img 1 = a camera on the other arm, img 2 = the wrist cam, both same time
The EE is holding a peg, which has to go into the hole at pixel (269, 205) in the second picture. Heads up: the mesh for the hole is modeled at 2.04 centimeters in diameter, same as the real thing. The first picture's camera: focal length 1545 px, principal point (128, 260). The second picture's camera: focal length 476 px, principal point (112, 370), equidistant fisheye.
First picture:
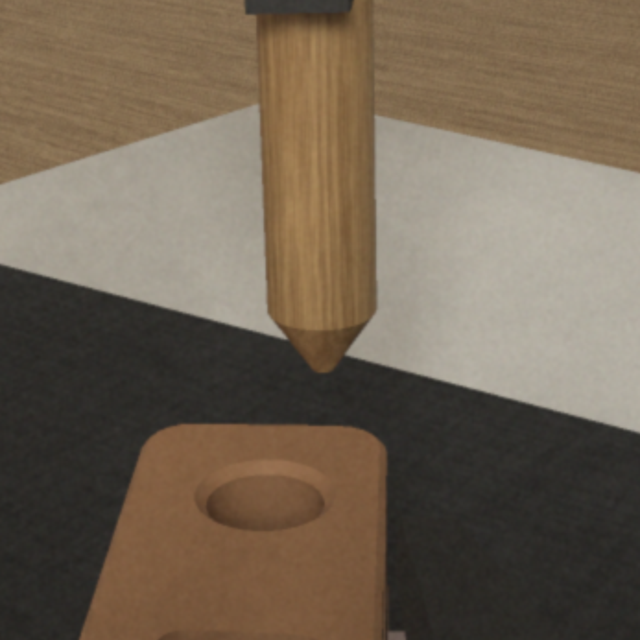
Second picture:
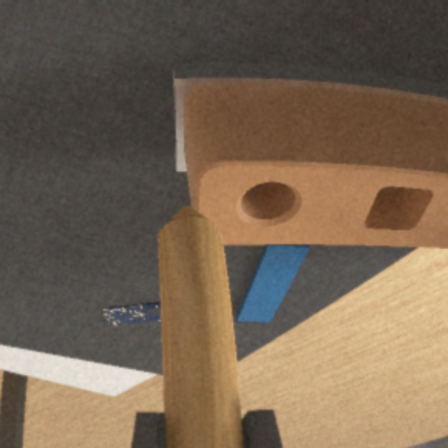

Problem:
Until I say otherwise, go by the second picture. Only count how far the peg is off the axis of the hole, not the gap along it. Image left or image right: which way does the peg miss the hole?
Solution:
Image left

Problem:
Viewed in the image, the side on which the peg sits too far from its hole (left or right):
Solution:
Left

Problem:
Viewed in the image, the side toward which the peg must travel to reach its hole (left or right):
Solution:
Right

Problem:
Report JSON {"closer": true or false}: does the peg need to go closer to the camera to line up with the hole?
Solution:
{"closer": false}
